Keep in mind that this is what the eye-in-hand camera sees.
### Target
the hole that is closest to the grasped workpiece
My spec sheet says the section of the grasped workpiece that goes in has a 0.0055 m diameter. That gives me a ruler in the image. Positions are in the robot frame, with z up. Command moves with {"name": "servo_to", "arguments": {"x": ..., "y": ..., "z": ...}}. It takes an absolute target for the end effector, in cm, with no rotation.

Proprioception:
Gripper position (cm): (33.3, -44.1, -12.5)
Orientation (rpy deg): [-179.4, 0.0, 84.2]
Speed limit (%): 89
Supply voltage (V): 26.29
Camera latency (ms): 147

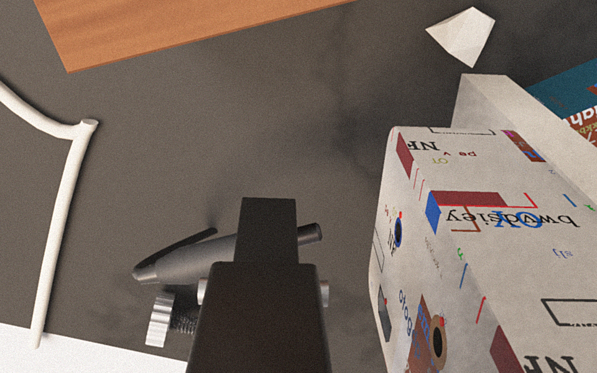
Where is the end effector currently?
(33.3, -44.1, -12.5)
